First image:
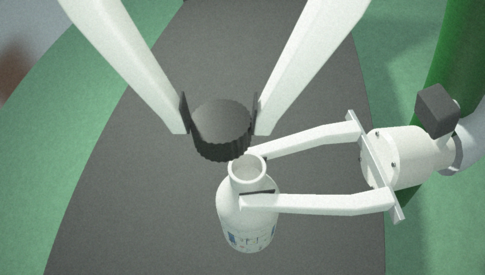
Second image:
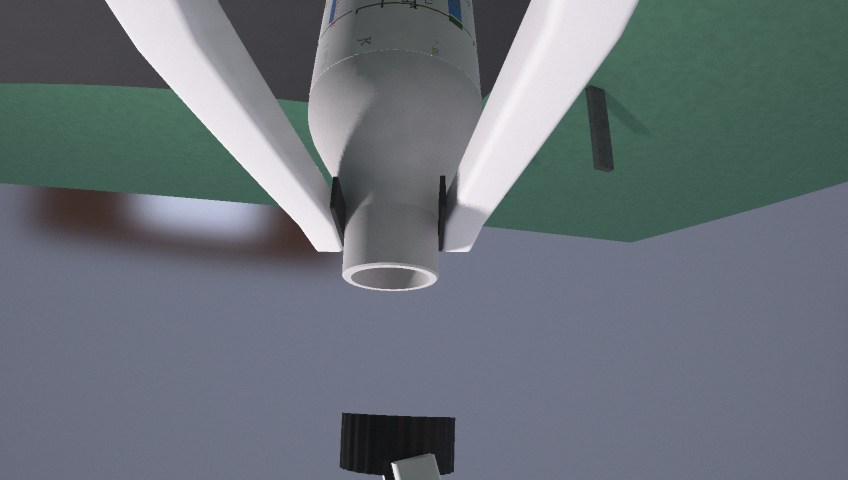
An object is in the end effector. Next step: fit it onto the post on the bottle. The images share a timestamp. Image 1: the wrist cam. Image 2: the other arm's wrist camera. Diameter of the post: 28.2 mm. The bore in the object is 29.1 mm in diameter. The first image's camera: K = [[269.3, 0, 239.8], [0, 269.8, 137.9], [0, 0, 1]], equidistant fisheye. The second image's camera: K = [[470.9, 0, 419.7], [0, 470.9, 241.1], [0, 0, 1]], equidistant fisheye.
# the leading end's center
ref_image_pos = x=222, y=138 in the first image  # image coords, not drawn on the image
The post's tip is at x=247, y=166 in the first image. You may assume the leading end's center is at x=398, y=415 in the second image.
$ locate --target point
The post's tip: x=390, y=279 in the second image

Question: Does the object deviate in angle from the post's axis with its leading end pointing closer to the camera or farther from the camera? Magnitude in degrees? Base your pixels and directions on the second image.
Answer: 1 degree farther
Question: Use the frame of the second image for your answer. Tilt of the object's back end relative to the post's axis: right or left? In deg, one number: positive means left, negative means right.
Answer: +2
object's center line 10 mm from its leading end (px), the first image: x=221, y=127
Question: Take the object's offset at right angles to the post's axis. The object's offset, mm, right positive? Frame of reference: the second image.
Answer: 3 mm
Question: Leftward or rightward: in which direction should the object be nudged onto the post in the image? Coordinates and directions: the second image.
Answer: Leftward
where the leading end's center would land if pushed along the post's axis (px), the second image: x=399, y=291
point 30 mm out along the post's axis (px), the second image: x=388, y=382
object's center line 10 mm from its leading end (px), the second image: x=397, y=447
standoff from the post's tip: 39 mm
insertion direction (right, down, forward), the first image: [0.04, 0.61, 0.79]
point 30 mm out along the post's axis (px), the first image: x=246, y=142
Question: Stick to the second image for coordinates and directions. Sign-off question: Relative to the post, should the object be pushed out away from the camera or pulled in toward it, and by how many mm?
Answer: In toward the camera, 14 mm
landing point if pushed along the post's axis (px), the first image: x=227, y=172
